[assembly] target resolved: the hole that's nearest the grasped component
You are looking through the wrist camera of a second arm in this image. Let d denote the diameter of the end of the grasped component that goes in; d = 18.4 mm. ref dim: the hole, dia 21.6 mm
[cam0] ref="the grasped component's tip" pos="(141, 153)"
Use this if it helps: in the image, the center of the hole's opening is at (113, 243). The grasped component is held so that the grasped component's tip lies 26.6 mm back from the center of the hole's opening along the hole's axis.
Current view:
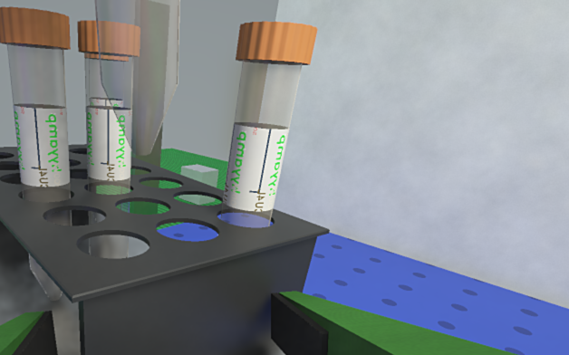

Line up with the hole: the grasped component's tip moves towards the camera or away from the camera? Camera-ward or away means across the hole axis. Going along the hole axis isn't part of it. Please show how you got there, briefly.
Tip at (141, 153), hole at (113, 243)
Gap along the axis ≈ 26.6 mm
Pushed straight in, it lands at (138, 246)
Its miss has a component of 2.6 px towards the camera
Scale that way ≈ 1.33 px/mm
Offset = 2.6 / 1.33 = 2.0 mm
Final answer: Away
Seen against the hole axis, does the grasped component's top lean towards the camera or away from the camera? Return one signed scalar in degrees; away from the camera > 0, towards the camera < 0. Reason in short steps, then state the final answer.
Tip at (141, 153)
30 mm back along its center line: (137, 14)
If it were straight, that would be at (147, 16)
The difference has a component of 1.7 px towards the camera
At about 0.65 px/mm, that's 1.7 / 0.65 = 2.6 mm
Its top leans asin(2.6 / 30) = 5° that way, so its tip points away from the camera
Final answer: -5
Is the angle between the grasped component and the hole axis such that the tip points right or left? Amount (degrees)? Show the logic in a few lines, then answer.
Tip at (141, 153)
30 mm back along its center line: (137, 14)
If it were straight, that would be at (147, 16)
The difference has a component of 9.5 px left
At about 4.51 px/mm, that's 9.5 / 4.51 = 2.1 mm
Its top leans asin(2.1 / 30) = 4° that way, so its tip points right
Final answer: 4 degrees right
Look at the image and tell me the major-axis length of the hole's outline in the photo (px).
74
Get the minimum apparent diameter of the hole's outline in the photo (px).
28
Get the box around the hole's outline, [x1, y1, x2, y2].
[76, 229, 150, 258]
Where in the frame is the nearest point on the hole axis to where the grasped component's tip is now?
(114, 150)
